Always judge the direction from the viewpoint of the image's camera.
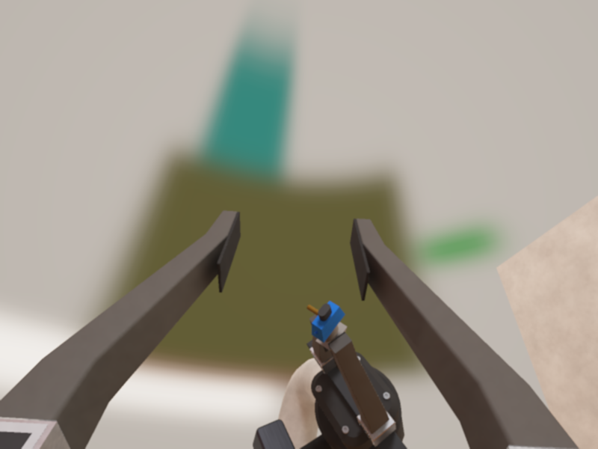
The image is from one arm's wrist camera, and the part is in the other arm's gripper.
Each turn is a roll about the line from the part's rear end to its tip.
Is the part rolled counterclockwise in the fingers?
Yes

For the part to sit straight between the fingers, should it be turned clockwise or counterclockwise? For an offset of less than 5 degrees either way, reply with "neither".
Clockwise

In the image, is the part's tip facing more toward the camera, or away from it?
Toward
